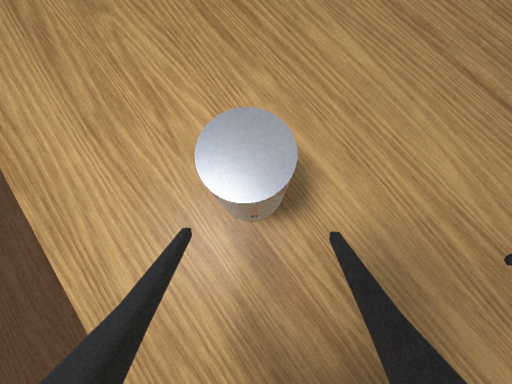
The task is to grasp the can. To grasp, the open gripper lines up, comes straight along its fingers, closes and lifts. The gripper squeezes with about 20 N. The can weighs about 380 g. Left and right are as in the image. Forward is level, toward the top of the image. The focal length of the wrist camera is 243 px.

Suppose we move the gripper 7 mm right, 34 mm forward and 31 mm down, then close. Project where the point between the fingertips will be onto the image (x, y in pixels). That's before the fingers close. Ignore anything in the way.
[268, 191]

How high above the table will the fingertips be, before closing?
90 mm

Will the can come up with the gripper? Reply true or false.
false

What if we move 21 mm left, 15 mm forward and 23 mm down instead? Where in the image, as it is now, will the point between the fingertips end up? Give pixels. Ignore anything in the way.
[231, 215]

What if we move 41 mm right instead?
[327, 234]

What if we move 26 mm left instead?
[217, 234]

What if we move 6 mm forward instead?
[260, 224]

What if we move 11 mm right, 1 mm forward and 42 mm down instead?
[274, 236]

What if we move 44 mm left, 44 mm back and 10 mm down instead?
[189, 307]

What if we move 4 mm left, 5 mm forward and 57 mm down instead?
[255, 232]

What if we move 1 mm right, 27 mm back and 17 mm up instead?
[261, 283]
